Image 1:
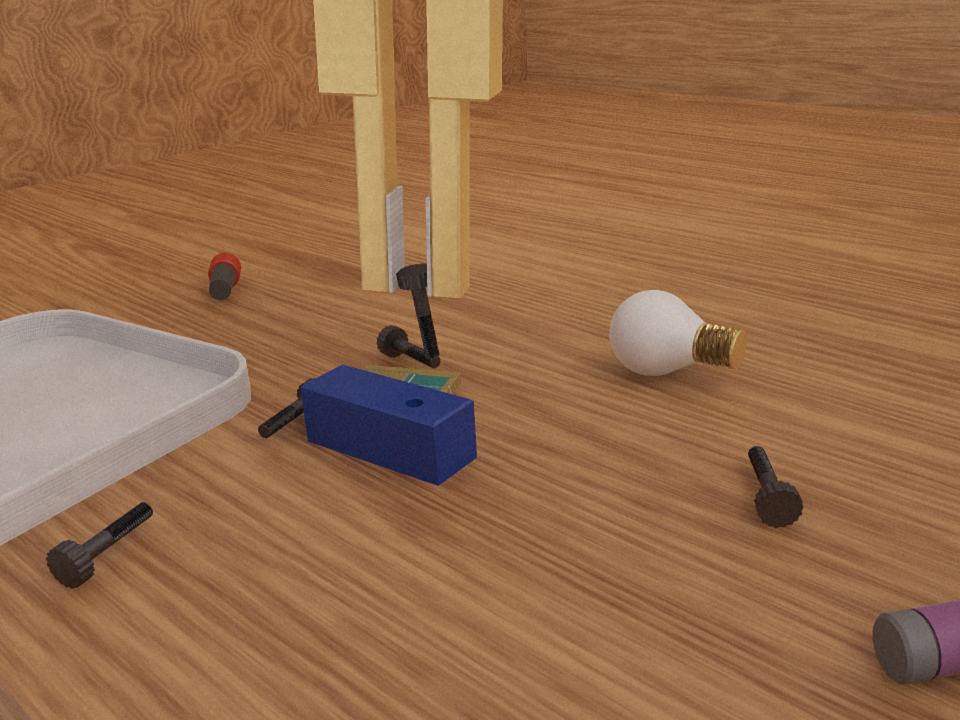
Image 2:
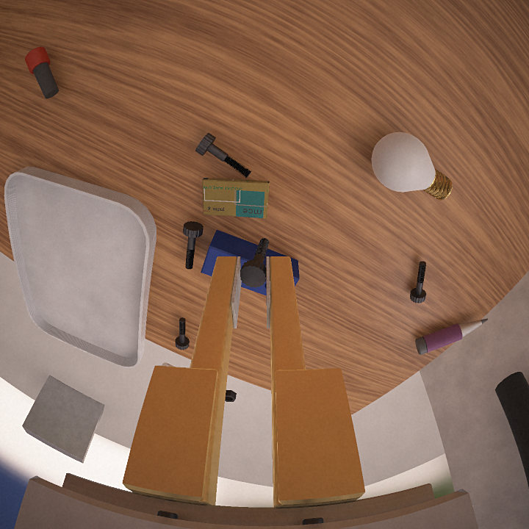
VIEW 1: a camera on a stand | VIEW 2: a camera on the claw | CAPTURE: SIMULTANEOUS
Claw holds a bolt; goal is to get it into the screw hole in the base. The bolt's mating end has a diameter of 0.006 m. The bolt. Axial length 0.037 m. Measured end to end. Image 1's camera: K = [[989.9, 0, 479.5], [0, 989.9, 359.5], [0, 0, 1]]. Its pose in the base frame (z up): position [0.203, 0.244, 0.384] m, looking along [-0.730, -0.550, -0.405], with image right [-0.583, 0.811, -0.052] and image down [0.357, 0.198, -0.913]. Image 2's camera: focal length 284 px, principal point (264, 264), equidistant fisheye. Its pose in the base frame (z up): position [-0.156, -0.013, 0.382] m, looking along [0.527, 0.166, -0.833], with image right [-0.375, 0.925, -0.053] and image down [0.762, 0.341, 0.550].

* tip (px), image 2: (264, 241)
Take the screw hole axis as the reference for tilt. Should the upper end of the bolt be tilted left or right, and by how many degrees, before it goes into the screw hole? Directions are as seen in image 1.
Right, 6.9 degrees
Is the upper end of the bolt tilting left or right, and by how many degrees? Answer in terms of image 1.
Left, 6.9 degrees
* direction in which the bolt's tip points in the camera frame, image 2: [0.17, -0.56, 0.81]
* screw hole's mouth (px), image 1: (414, 403)
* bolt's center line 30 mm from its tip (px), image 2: (255, 269)
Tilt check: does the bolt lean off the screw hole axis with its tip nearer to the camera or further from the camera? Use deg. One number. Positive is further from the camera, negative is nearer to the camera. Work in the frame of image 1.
-0.8
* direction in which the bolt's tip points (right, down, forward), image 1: [0.17, 0.90, 0.40]
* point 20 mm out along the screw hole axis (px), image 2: (268, 304)
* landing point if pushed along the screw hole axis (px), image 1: (433, 361)
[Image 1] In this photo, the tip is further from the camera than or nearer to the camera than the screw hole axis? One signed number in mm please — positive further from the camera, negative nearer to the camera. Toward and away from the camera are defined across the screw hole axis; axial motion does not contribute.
35.7
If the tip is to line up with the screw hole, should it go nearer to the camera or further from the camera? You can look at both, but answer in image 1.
nearer
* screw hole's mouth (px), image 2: (269, 286)
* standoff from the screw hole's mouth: 2.4 mm
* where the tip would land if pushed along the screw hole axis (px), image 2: (264, 240)
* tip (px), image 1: (432, 356)
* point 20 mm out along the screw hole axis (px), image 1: (409, 352)
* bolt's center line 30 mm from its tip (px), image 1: (417, 285)
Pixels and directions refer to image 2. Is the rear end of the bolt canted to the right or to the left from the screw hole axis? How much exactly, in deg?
left, 6.7°
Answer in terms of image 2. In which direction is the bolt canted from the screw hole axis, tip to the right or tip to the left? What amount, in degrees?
right, 6.7°
